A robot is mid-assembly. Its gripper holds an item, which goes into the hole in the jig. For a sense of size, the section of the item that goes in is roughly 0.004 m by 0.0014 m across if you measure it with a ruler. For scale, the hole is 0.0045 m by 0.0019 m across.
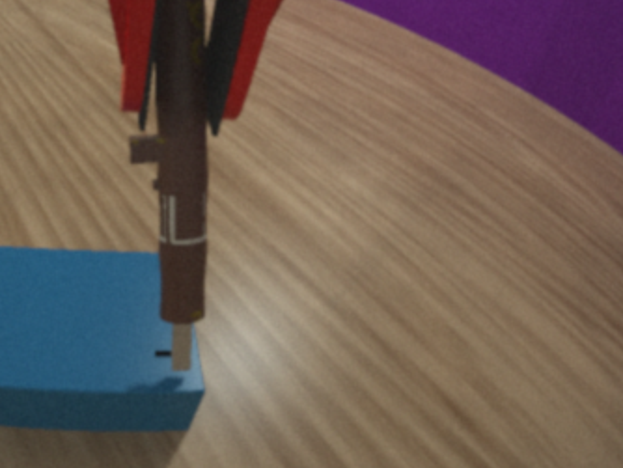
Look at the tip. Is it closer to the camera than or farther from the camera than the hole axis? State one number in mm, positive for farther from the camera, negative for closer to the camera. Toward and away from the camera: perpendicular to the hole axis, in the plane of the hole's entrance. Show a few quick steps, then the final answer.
Tip at [181, 369], hole at [164, 353]
Gap along the axis ≈ 2.1 mm
Pushed straight in, it lands at [179, 374]
Its miss has a component of 16.1 px closer to the camera
Scale that way ≈ 3.66 px/mm
Offset = 16.1 / 3.66 = 4.4 mm
Answer: -4.4
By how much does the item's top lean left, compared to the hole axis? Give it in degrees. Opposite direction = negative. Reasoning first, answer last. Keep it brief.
Tip at [181, 369]
50 mm back along its center line: [182, 137]
If it were straight, that would be at [235, 175]
The difference has a component of 63.0 px left
At about 6.28 px/mm, that's 63.0 / 6.28 = 10.0 mm
Its top leans asin(10.0 / 50) = 12° that way, so its tip points right
Answer: +12
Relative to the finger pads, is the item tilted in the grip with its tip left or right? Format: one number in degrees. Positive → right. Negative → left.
+7
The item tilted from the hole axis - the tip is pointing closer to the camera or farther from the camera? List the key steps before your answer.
If it were straight, the item would be seen about 34° from end-on
It's seen about 50° from end-on
Its top leans 50 - 34 = 16° farther from the camera, so its tip points closer to the camera
Answer: Closer
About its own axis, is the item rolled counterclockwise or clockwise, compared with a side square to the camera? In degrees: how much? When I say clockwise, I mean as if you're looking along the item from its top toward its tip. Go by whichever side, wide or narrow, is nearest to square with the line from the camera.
Unclear from this view: probably between 2 degrees counterclockwise and 33 degrees counterclockwise. A closer look or another angle would help.
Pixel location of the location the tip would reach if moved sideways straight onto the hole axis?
[165, 348]
